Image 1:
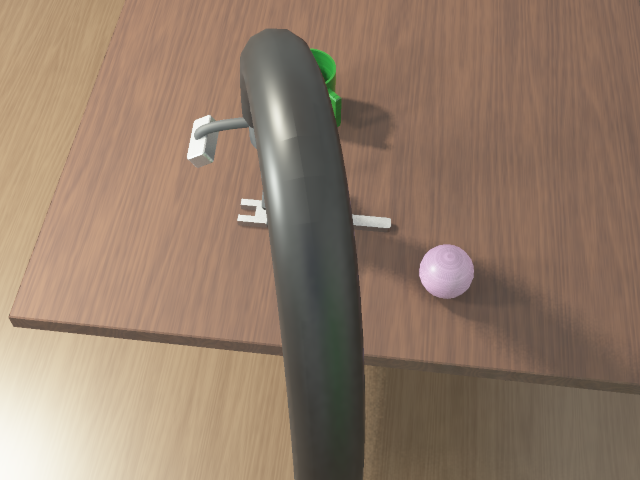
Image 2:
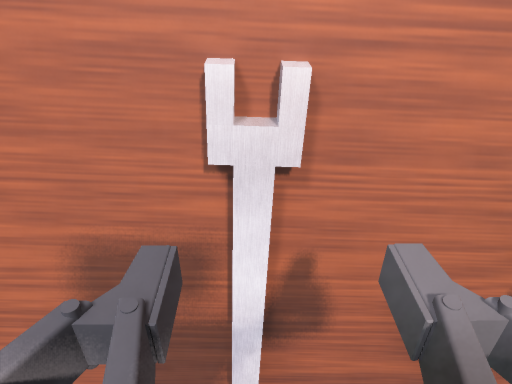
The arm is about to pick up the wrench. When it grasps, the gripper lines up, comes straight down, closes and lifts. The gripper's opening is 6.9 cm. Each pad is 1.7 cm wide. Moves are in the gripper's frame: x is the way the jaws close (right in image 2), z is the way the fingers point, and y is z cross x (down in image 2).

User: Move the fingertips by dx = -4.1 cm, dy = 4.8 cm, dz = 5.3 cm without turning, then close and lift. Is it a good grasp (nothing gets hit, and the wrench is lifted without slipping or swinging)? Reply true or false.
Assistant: false

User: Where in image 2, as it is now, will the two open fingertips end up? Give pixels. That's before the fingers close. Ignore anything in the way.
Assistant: [131, 262] and [259, 261]

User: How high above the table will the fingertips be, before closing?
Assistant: 0.7 cm

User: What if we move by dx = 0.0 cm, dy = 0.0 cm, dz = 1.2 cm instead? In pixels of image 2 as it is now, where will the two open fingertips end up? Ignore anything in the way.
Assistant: [185, 241] and [371, 240]

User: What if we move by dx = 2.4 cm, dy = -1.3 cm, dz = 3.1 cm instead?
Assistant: [249, 185] and [422, 184]

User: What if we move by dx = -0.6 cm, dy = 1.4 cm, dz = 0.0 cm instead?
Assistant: [168, 293] and [358, 291]
